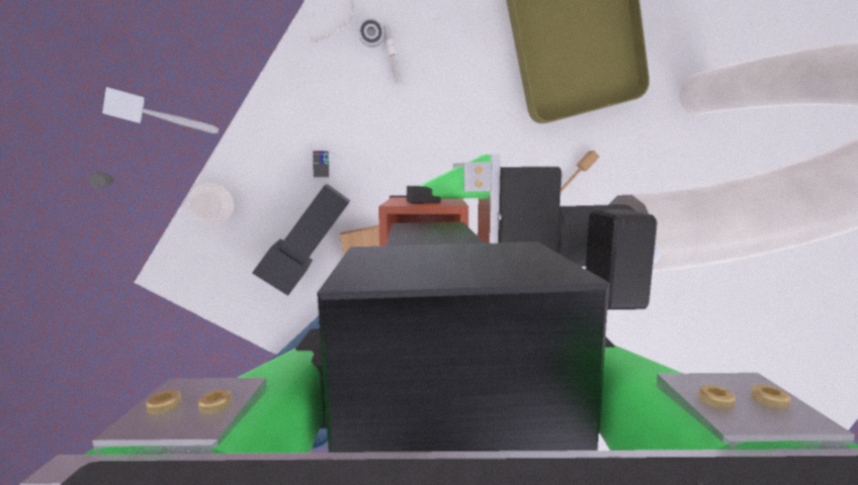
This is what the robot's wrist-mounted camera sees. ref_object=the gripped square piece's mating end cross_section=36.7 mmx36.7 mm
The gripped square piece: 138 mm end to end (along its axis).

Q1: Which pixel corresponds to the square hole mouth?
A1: (423, 250)

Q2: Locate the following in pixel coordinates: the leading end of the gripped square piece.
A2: (428, 257)

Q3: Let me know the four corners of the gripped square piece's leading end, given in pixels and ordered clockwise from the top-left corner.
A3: (392, 223), (463, 221), (463, 289), (394, 292)

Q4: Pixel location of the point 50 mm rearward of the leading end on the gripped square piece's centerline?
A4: (434, 284)

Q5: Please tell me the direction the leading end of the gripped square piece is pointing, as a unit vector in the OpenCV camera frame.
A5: [-0.05, -0.18, 0.98]

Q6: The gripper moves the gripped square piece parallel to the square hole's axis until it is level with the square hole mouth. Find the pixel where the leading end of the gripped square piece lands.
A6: (429, 249)

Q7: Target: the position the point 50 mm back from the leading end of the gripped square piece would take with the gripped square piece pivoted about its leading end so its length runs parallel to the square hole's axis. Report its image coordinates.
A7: (426, 284)

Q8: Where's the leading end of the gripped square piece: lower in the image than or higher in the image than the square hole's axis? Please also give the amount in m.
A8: Higher, 0.0007 m

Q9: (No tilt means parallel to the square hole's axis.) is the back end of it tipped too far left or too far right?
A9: right

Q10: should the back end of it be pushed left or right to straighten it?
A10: left

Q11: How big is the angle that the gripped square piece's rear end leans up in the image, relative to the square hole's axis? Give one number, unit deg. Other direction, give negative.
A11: 0
